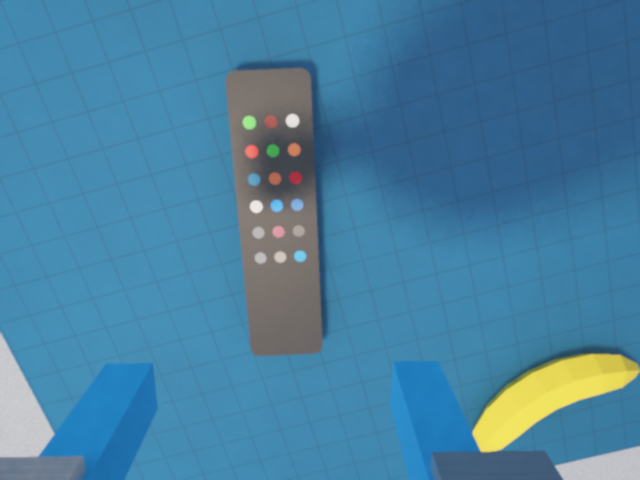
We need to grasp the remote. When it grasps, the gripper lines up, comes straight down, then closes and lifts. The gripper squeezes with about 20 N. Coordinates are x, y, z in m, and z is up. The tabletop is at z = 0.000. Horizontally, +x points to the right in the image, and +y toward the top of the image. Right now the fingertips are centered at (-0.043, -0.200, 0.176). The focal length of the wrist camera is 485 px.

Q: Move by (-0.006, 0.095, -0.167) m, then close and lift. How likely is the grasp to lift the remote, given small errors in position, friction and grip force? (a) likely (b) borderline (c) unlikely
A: c

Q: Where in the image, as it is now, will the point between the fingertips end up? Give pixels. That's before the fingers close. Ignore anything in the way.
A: (278, 60)

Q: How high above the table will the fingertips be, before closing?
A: 0.010 m

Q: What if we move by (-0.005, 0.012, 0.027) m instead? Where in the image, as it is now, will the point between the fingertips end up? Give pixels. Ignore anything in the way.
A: (241, 407)

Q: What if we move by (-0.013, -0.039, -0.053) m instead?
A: (255, 389)

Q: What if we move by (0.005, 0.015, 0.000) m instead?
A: (291, 337)

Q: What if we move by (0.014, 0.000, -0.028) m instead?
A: (320, 335)

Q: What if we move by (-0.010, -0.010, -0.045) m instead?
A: (255, 338)

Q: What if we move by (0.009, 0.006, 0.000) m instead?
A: (307, 364)

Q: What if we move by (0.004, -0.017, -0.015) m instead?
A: (292, 402)

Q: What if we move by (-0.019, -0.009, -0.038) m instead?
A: (229, 345)
